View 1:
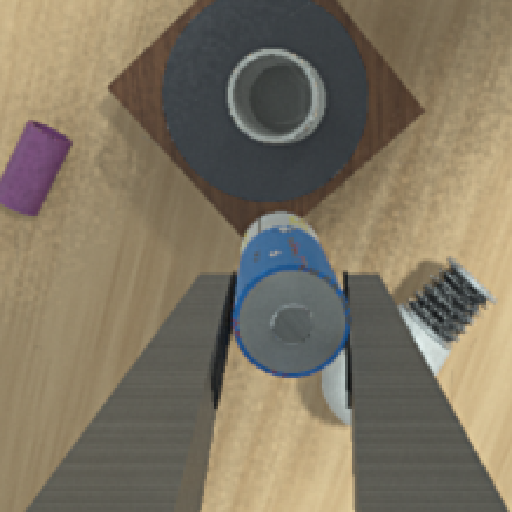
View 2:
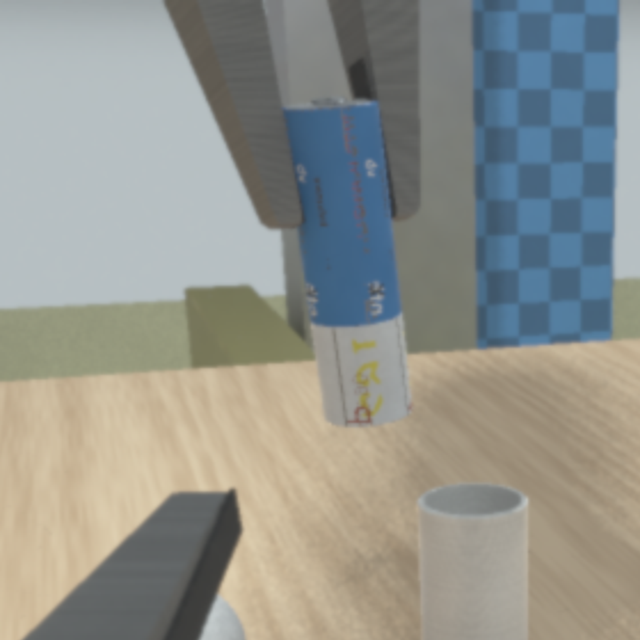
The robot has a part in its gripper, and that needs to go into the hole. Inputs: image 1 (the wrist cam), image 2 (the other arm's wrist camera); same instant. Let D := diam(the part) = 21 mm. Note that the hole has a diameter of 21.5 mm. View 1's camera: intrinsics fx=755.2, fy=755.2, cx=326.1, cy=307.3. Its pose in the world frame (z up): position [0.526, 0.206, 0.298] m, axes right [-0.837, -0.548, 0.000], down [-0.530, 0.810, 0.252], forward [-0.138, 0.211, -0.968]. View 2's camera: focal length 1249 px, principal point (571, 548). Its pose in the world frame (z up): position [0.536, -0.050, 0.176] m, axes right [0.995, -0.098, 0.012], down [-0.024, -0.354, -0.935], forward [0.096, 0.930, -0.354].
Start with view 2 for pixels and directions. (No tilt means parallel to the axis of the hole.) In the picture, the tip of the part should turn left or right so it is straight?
left
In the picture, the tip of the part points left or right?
right
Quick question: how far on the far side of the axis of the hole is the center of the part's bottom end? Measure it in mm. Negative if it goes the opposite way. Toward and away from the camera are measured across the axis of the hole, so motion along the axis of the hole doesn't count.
+33
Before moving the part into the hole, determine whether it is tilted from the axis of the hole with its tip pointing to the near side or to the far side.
far side
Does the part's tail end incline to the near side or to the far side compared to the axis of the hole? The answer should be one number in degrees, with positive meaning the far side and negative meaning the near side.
-3
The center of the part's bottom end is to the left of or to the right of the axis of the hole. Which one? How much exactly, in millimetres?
left, 23 mm
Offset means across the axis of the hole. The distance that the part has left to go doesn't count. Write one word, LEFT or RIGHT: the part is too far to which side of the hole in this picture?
LEFT
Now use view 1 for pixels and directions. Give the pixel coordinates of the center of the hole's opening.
(272, 96)
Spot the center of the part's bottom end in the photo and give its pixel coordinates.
(280, 251)
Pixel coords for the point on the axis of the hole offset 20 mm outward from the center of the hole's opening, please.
(266, 95)
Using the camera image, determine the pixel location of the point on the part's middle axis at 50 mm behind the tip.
(287, 296)
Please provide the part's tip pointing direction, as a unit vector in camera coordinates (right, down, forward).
[-0.09, -0.25, 0.96]
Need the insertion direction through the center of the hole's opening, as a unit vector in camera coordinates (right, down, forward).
[0.00, -0.25, 0.97]
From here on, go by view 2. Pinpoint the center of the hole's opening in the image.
(472, 499)
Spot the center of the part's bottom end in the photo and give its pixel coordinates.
(368, 414)
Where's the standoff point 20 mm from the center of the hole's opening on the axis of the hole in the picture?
(471, 410)
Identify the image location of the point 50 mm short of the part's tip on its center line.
(341, 199)
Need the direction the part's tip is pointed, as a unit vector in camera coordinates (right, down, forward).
[0.06, 0.91, 0.40]
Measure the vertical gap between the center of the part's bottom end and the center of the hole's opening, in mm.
11 mm
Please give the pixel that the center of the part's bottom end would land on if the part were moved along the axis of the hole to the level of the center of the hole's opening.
(370, 458)
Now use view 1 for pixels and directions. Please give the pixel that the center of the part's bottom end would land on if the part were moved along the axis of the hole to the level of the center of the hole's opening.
(283, 244)
